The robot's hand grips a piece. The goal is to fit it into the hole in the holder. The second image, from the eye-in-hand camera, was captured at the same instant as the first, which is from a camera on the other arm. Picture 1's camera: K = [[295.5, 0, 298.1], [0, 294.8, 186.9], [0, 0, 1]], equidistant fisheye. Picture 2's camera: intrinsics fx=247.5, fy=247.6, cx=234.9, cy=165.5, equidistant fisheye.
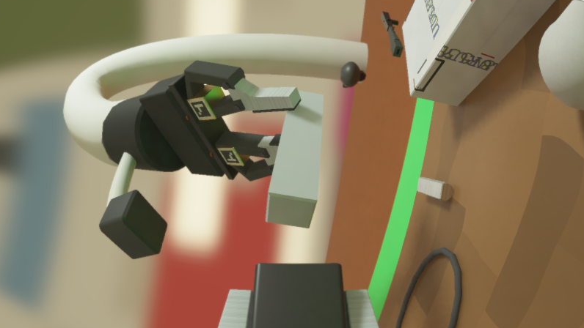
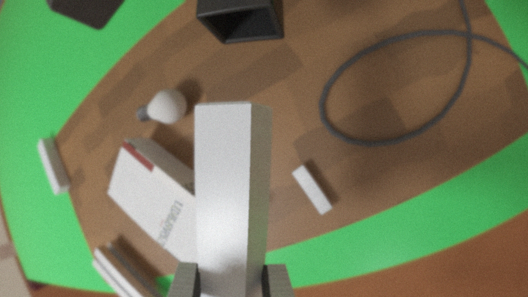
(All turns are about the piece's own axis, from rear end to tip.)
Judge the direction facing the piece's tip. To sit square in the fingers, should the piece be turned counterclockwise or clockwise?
Counterclockwise
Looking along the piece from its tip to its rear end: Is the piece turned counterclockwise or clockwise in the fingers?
Clockwise
